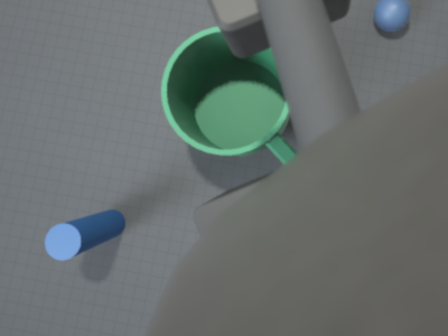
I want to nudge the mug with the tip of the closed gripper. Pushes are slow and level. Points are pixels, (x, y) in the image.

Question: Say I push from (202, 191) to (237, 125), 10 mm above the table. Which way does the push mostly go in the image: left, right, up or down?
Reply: up

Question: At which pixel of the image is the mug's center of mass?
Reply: (241, 105)

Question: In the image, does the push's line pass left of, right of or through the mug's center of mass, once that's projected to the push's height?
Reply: Through it

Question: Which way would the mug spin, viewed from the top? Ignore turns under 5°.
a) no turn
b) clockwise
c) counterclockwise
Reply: a
